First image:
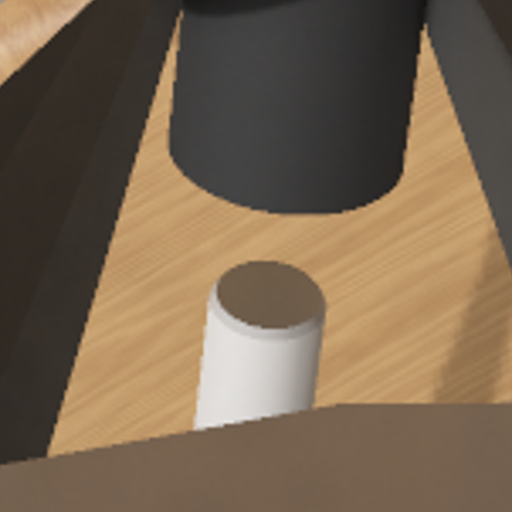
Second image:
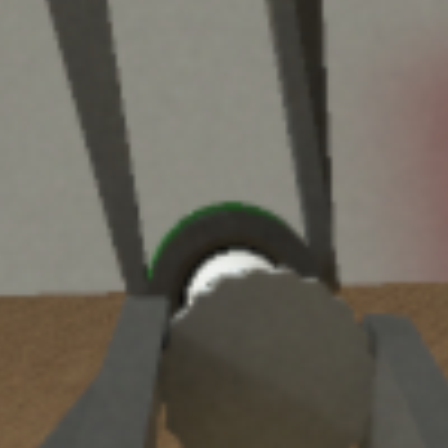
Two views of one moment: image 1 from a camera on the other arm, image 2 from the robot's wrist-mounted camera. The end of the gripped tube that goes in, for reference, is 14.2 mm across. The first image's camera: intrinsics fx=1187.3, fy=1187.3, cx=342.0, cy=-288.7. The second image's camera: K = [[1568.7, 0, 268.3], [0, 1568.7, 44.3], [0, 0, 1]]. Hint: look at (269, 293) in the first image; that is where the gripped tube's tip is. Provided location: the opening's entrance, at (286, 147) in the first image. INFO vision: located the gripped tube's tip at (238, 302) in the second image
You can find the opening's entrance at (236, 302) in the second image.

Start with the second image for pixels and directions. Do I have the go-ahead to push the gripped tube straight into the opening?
Yes. It's lined up and straight, so guide it straight in.
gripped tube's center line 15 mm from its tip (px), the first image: (255, 405)
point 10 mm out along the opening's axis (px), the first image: (277, 224)
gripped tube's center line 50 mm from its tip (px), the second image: (249, 330)
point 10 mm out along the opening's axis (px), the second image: (238, 306)
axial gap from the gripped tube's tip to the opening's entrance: 18 mm
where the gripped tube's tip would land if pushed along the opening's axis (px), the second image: (235, 295)
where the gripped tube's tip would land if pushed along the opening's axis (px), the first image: (286, 151)
